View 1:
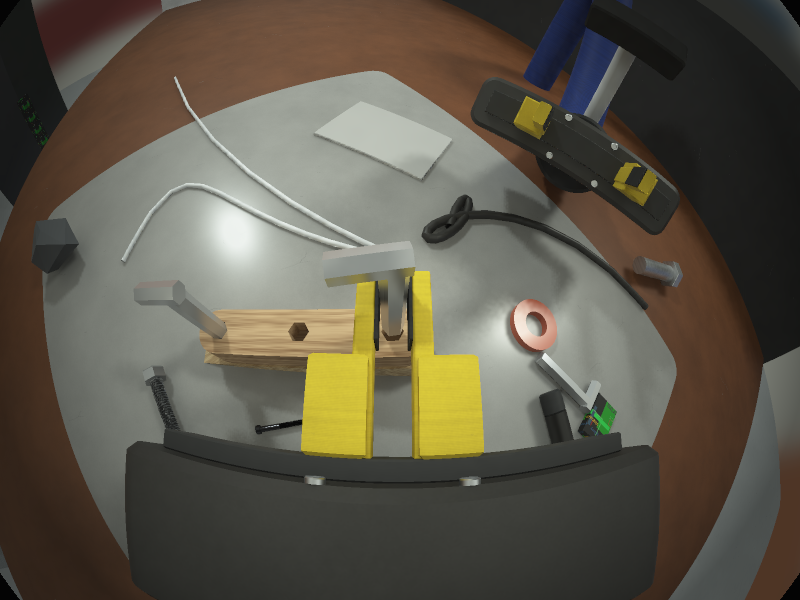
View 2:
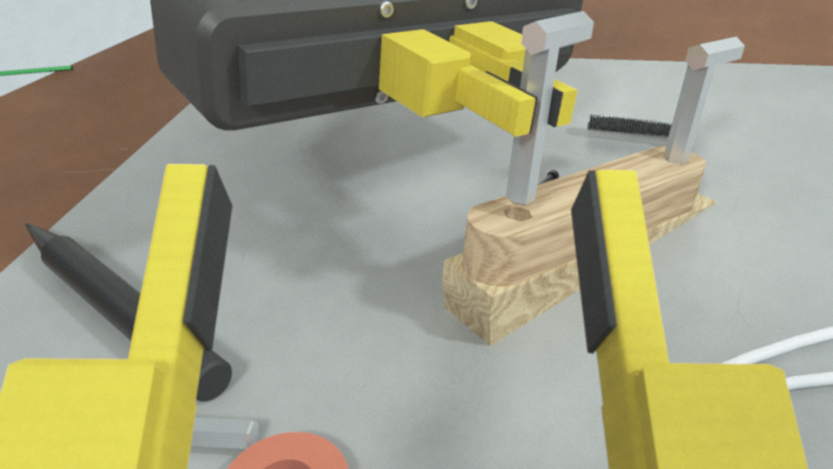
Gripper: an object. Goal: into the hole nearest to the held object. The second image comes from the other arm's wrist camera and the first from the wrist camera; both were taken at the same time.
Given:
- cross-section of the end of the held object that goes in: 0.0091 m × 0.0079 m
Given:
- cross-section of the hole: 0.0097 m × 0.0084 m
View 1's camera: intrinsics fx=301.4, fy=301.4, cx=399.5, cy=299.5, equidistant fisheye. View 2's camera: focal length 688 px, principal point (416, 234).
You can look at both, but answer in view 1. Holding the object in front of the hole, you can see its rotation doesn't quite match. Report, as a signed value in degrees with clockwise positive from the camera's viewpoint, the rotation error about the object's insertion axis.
-7.6 degrees
